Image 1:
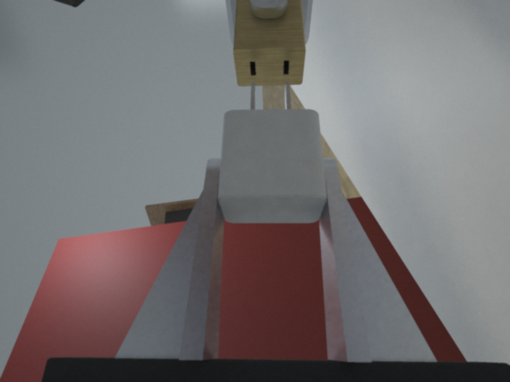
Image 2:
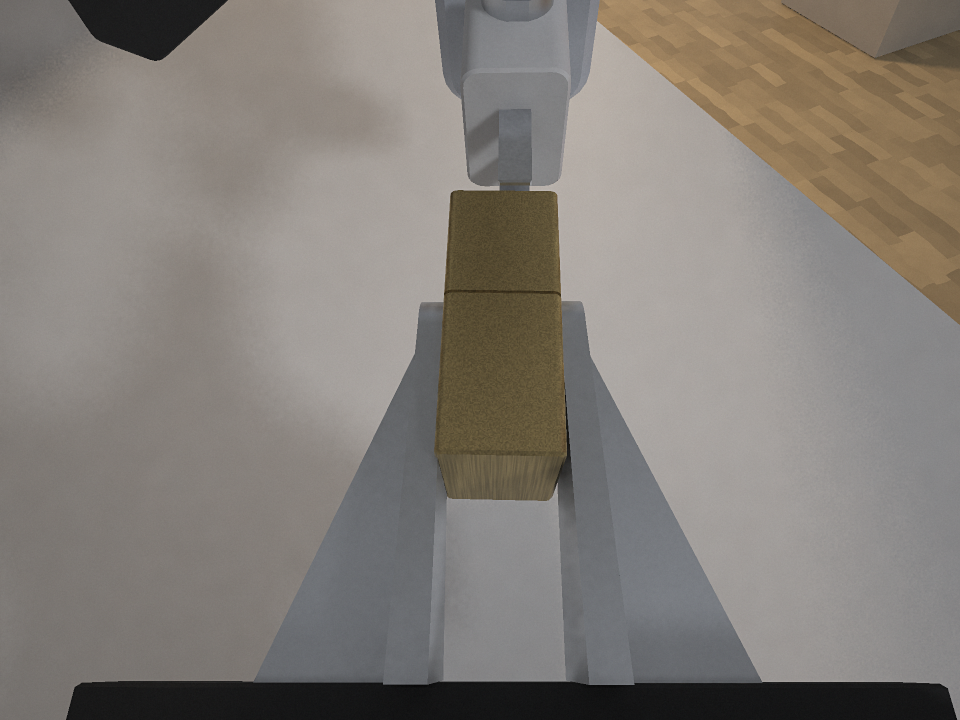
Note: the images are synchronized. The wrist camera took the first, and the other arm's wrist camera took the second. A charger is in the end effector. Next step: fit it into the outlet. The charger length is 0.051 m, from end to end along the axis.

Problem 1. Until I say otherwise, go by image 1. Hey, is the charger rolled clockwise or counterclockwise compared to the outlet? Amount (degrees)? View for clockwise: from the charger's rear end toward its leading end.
1.2° clockwise
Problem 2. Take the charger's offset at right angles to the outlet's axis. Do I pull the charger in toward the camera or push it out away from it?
Pull it in toward the camera, 2.2 mm.
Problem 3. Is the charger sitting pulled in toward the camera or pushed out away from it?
Pushed out away from the camera, 2.2 mm.
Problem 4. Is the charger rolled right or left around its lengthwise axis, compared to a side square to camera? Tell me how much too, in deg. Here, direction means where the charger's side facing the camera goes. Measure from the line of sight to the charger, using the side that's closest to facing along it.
1.1° right
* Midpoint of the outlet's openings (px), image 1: (269, 68)
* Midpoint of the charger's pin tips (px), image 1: (270, 87)
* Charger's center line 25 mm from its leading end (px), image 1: (270, 142)
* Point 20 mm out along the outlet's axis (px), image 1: (270, 109)
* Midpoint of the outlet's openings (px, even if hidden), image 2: (502, 238)
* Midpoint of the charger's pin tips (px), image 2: (514, 206)
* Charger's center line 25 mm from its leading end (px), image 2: (514, 114)
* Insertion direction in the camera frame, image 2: [-0.03, 0.89, -0.45]
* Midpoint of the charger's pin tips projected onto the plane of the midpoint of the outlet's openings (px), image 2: (514, 239)
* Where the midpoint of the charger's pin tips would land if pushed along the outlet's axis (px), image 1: (270, 72)
